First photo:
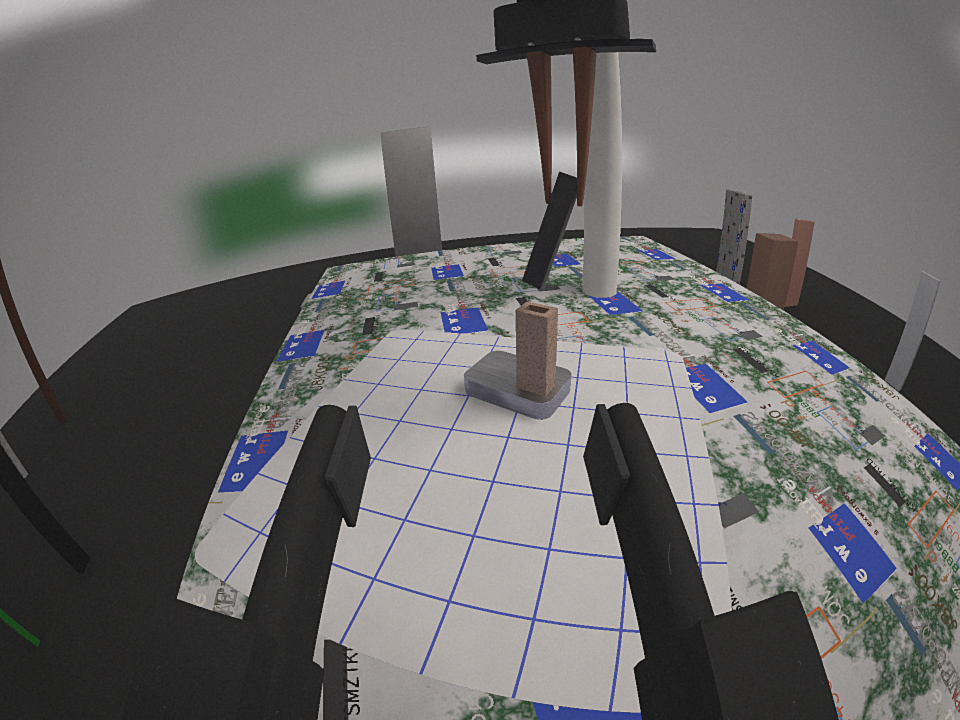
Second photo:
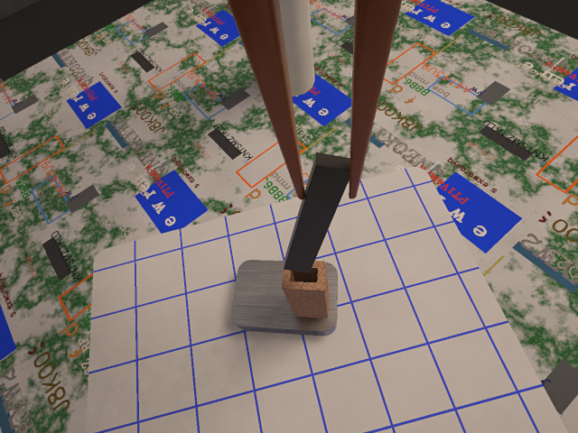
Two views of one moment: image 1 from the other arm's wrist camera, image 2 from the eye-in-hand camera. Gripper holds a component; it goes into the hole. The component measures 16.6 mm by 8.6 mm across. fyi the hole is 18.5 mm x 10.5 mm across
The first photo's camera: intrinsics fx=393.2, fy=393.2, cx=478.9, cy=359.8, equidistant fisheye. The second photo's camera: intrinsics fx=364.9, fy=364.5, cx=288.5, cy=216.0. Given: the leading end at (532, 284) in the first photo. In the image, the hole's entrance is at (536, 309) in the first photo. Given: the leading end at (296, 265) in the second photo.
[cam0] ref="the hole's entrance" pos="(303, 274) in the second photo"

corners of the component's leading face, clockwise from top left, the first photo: (521, 280), (526, 279), (544, 288), (539, 289)
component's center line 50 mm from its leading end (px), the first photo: (554, 224)
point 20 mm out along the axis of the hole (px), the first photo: (536, 285)
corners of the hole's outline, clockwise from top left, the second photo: (291, 266), (317, 267), (317, 282), (289, 281)
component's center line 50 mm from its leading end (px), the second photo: (314, 216)
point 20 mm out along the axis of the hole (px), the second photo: (301, 263)
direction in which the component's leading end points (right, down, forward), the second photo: [-0.17, 0.62, 0.76]
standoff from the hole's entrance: 21.0 mm
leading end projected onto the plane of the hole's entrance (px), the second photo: (300, 277)
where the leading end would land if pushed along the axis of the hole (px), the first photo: (533, 309)
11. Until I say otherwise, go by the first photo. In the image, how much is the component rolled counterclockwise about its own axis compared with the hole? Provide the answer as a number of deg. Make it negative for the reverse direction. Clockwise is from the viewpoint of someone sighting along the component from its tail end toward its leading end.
1
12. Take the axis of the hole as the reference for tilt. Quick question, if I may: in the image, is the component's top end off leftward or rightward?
It is off 19° rightward.
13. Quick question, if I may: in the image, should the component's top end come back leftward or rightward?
It should come back 19° leftward.
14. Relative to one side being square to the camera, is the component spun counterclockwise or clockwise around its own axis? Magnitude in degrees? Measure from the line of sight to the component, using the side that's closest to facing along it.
clockwise, 20°
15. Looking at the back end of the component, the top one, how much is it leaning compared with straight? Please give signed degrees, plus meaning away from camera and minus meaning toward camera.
+3°
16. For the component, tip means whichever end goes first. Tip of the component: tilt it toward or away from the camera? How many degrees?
Away, 3°
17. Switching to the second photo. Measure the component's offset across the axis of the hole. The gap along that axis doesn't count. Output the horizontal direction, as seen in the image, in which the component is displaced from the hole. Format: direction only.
left
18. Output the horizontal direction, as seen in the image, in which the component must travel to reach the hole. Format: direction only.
right
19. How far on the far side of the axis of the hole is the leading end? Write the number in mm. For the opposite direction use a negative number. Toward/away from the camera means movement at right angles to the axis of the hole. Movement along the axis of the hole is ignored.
-1.0
